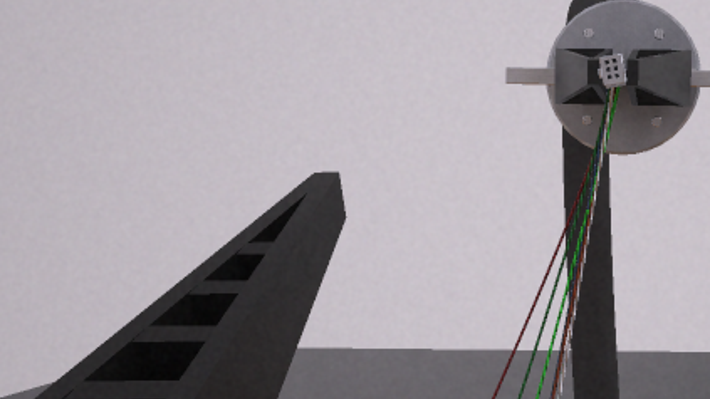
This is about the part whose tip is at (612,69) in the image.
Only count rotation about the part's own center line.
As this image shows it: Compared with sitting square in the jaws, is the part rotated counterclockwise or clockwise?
counterclockwise
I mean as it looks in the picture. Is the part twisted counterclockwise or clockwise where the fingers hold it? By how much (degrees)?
11° counterclockwise
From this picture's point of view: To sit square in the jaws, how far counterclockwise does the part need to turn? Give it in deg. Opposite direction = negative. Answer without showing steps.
-11
